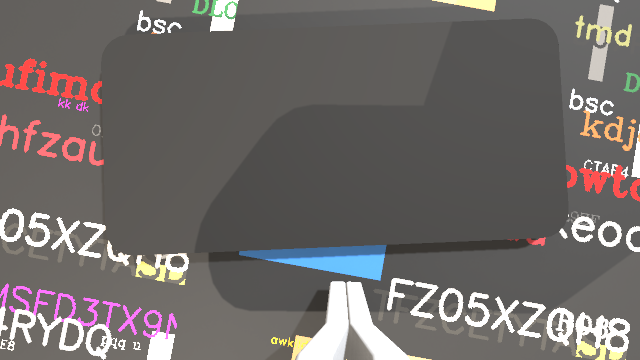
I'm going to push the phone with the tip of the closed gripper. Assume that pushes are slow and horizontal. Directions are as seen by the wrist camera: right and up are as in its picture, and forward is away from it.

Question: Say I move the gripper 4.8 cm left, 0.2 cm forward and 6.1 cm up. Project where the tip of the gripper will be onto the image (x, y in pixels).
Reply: [214, 135]

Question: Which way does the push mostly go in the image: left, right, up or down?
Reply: up

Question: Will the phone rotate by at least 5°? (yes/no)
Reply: yes

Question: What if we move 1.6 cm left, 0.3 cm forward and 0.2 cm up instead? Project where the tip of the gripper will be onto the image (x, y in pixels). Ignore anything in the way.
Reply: [302, 293]
